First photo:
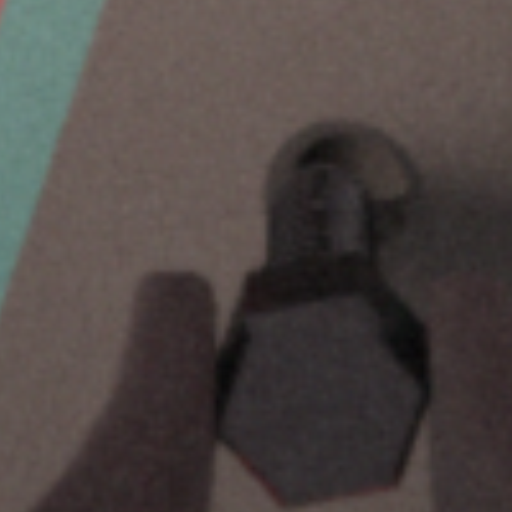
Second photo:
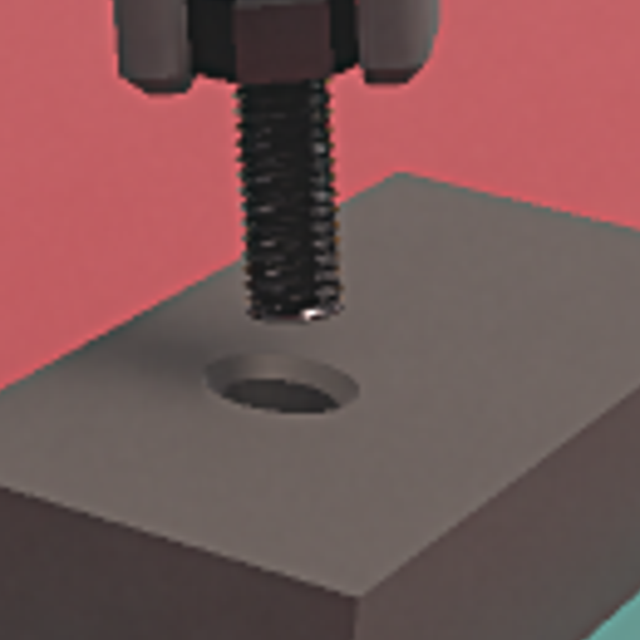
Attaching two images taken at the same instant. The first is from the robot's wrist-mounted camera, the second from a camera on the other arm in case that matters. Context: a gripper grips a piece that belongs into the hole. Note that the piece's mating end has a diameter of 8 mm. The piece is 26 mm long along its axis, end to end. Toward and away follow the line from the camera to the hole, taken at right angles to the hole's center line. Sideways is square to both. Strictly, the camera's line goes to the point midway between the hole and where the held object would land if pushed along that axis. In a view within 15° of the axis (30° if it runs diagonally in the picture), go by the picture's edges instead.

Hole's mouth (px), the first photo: x=345, y=202
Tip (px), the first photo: x=321, y=213
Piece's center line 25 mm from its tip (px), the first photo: x=321, y=397
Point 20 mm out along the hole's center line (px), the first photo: x=295, y=310
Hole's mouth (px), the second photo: x=280, y=383
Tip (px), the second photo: x=294, y=310
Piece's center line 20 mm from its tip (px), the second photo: x=279, y=62
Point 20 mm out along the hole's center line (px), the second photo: x=308, y=147
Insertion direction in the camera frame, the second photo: [-0.05, 0.93, 0.37]
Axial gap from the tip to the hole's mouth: 6.9 mm
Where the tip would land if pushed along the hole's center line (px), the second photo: x=285, y=391
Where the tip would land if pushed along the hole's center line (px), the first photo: x=337, y=180
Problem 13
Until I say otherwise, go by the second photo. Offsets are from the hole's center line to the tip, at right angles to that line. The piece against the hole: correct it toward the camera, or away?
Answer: away
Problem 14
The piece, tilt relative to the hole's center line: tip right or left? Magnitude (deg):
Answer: Right, 10°
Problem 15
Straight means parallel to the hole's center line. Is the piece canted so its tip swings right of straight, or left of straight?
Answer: Right
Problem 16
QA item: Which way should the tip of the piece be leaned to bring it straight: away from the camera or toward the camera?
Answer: The tip should be leaned 5° away from the camera.
